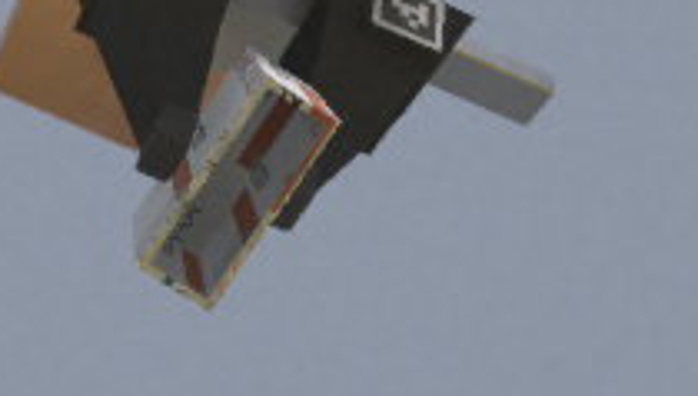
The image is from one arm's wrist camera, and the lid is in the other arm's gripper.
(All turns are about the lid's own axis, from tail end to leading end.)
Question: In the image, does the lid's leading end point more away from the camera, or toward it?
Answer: toward
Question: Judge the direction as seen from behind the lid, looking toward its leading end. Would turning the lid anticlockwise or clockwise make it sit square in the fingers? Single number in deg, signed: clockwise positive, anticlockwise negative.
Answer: 9.9
